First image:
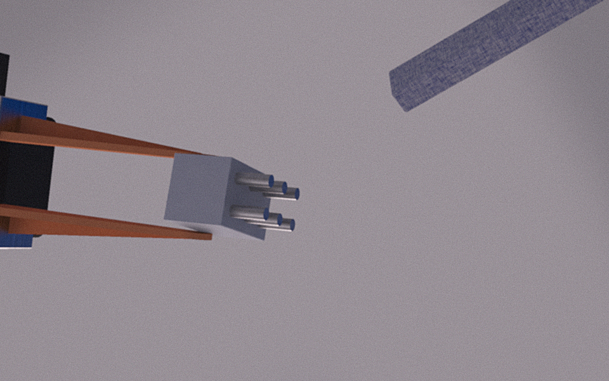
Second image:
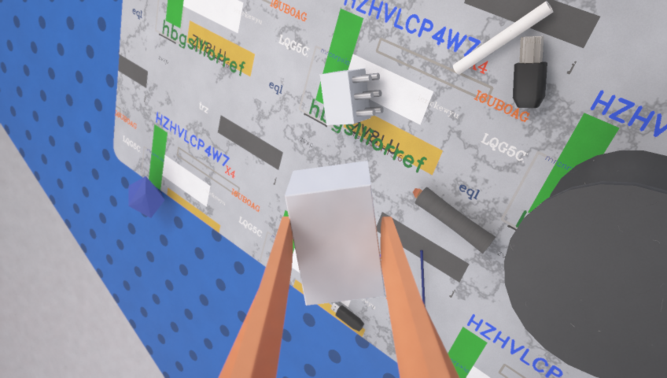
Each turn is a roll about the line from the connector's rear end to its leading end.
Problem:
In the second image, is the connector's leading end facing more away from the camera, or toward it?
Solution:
away
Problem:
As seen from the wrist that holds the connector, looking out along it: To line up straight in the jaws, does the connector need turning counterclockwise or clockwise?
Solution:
clockwise
